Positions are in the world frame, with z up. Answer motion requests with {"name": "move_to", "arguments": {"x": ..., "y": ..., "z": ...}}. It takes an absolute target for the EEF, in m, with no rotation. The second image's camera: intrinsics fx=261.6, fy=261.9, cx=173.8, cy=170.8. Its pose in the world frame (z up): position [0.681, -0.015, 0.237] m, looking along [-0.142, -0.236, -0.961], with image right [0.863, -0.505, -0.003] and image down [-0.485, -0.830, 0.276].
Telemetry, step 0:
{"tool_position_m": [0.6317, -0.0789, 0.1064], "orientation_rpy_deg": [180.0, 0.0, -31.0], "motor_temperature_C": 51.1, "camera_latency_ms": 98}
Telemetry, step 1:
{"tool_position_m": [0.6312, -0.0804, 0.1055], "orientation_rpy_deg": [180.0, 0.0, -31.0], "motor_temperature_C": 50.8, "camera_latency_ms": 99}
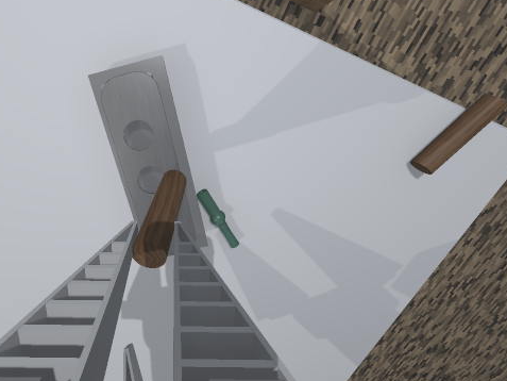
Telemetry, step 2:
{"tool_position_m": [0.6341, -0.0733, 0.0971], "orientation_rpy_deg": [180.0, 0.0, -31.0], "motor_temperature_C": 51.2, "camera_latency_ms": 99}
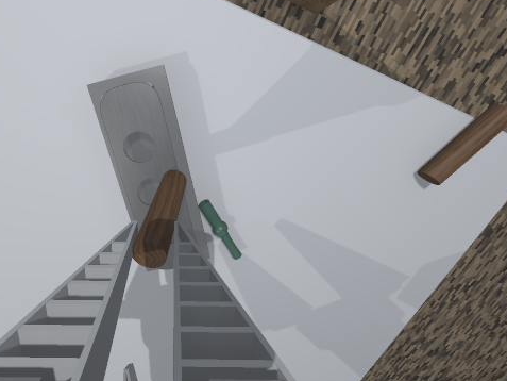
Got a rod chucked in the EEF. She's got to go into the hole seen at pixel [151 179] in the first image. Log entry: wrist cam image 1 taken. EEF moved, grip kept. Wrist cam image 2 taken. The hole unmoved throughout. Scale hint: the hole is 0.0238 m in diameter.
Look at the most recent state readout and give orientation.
[180.0, 0.0, -31.0]
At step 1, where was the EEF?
[0.6312, -0.0804, 0.1055]
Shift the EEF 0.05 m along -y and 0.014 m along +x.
{"name": "move_to", "arguments": {"x": 0.6481, "y": -0.1233, "z": 0.0971}}
